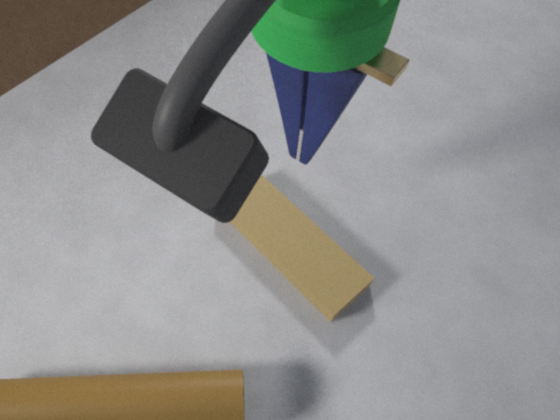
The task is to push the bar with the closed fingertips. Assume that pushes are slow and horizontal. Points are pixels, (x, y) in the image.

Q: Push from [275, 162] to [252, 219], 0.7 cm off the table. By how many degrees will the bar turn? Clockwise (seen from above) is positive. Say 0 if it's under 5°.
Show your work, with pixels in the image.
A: In the image, it goes mostly down.
The center of mass is at [290, 241].
The push's line passes left of the center of mass.
Pushing down, left of the center of mass, turns it counterclockwise.
Answer: -24
